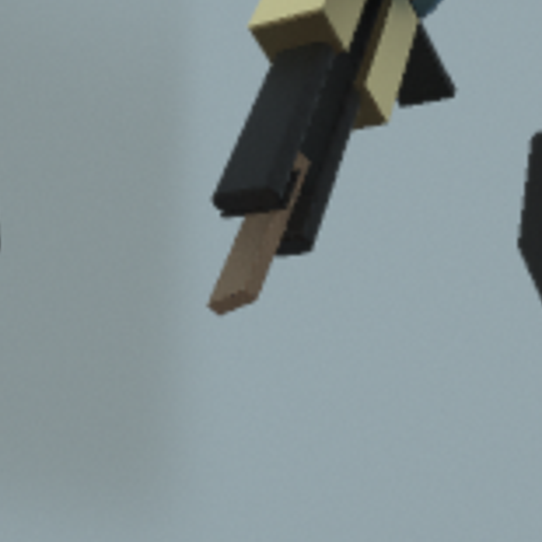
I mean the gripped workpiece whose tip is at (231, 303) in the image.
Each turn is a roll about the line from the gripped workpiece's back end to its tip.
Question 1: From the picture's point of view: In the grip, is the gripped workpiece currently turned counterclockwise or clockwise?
Counterclockwise
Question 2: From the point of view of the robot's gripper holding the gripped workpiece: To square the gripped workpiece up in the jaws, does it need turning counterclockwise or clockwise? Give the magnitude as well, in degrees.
Counterclockwise, 18°
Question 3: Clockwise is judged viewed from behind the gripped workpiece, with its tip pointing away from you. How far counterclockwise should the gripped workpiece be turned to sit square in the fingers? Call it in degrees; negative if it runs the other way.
18
